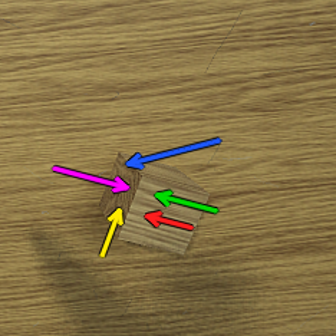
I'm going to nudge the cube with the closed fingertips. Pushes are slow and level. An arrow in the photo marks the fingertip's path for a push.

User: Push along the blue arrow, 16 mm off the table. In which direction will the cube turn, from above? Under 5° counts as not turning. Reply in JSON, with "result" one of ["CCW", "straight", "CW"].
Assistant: {"result": "CCW"}
